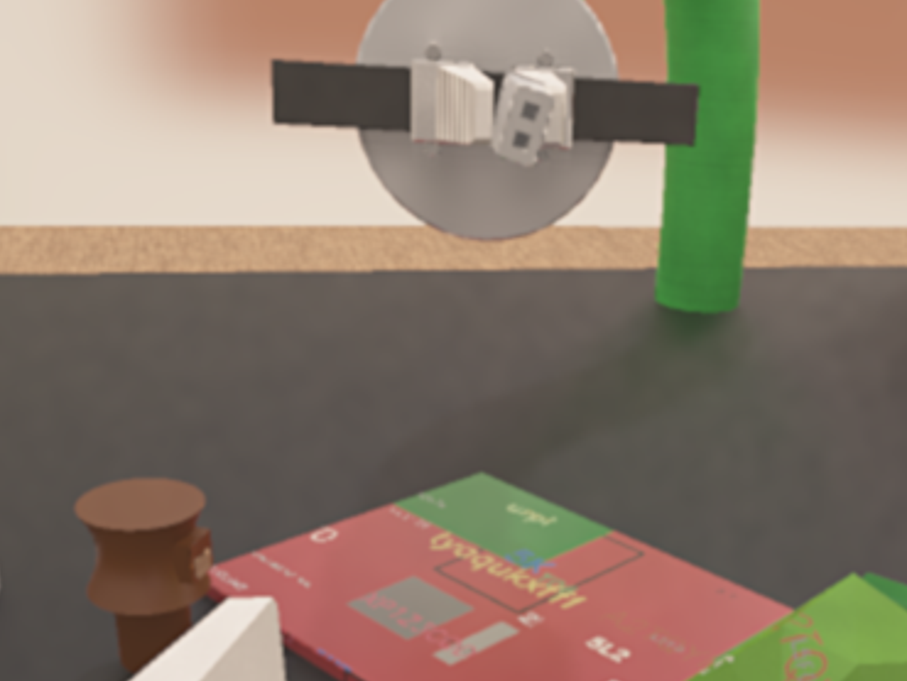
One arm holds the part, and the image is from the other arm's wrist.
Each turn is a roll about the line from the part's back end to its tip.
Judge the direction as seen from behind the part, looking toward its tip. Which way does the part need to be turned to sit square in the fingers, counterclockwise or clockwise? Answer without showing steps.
clockwise

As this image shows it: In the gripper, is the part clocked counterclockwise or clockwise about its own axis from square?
clockwise

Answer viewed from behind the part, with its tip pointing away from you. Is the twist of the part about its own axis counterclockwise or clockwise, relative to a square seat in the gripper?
counterclockwise
